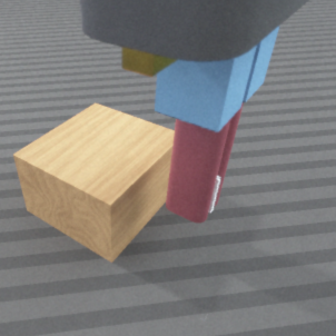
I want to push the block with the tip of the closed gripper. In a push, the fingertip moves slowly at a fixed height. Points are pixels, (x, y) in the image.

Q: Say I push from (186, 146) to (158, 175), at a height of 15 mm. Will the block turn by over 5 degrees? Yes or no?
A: Yes
